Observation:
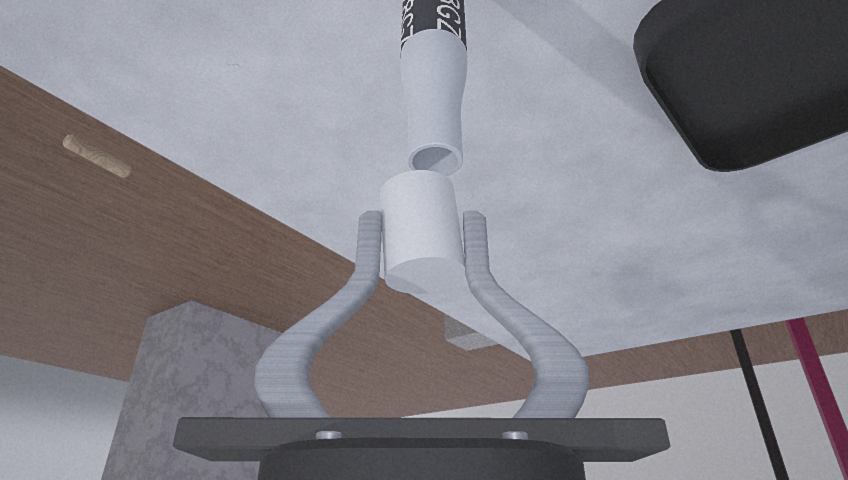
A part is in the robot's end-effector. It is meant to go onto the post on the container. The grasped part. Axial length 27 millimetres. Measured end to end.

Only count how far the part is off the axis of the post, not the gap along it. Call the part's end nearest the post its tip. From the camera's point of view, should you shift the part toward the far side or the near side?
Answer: The near side
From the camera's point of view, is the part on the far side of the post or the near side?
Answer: The far side
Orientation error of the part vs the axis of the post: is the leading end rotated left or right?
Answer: left
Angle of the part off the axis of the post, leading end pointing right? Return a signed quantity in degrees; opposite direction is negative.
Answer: -5
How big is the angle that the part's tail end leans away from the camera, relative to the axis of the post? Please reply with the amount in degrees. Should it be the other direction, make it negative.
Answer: 0
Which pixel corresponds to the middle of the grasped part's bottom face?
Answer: [417, 192]
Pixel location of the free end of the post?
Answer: [435, 161]
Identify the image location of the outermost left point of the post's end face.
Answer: [407, 162]
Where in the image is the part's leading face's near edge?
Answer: [416, 169]
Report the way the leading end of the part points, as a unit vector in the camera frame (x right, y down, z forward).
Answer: [-0.09, -0.86, 0.50]
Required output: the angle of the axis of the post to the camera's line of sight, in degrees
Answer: 51 deg
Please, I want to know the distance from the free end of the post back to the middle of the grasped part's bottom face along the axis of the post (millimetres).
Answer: 10.1 mm
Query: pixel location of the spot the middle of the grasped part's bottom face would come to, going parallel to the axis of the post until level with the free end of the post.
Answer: [417, 164]
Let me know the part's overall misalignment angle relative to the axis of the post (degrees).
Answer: 5 deg
